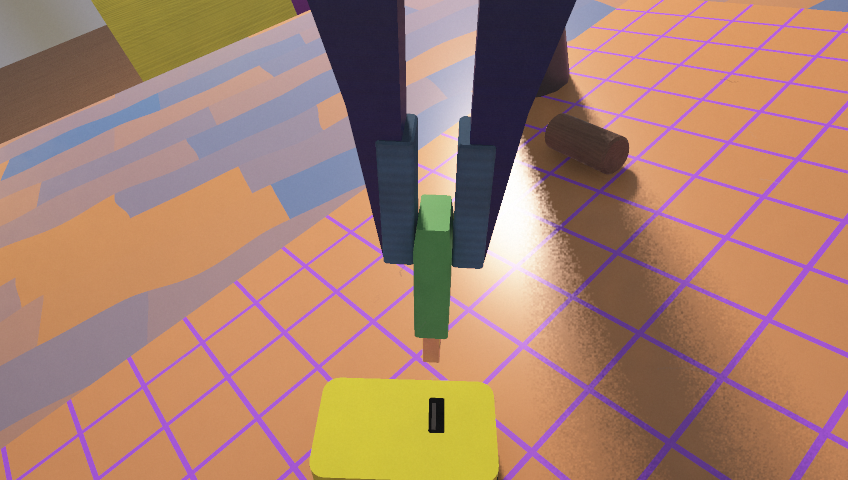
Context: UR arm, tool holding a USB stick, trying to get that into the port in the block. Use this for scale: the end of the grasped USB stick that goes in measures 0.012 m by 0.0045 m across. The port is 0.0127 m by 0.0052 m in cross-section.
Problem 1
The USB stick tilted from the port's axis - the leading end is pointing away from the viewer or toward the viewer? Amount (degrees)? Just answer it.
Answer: Toward, 2.3°

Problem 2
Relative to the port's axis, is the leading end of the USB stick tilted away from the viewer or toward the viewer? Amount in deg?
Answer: Toward, 2.3°

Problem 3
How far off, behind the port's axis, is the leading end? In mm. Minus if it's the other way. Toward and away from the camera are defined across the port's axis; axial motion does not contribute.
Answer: -1

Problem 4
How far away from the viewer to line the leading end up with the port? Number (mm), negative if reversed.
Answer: 1

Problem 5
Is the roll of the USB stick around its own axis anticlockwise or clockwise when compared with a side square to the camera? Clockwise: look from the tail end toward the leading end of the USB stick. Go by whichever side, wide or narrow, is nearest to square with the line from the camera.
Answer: Clockwise

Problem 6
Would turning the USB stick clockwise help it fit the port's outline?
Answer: No.

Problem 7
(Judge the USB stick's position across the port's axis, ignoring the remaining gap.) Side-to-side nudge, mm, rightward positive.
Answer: 2 mm

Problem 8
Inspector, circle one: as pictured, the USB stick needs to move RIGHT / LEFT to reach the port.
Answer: Right

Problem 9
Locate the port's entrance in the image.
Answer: (436, 414)

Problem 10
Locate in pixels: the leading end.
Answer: (432, 345)

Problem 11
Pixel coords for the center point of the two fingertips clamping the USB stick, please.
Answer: (434, 250)

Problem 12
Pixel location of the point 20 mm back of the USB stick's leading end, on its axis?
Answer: (433, 294)

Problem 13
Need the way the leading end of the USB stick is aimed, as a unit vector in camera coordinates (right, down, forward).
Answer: [0.00, 0.77, 0.64]

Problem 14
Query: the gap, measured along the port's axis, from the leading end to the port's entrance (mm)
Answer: 39 mm

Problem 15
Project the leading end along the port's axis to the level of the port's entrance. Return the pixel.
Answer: (430, 418)
